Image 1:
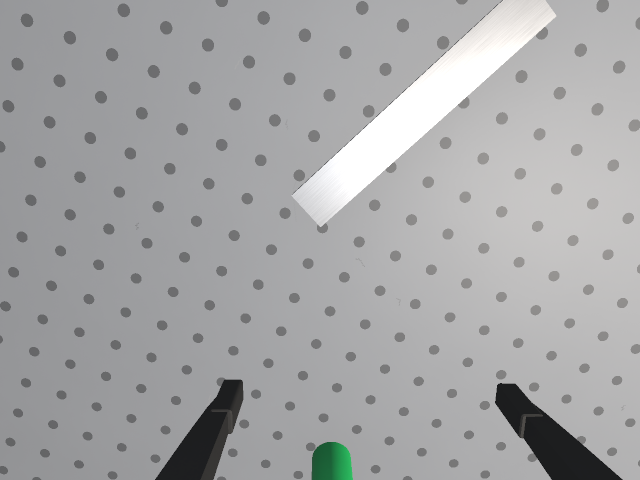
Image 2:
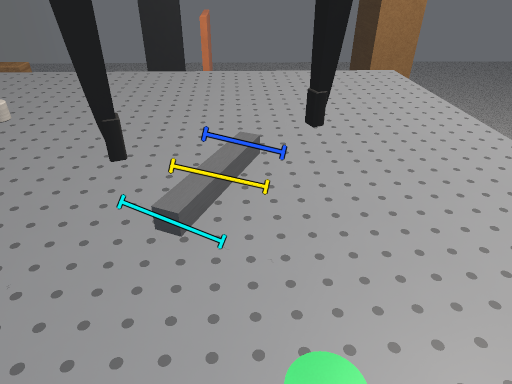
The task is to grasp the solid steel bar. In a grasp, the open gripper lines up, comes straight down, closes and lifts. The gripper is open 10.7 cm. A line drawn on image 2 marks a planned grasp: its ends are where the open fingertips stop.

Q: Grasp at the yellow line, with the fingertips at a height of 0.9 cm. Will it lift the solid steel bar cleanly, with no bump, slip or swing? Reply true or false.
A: true
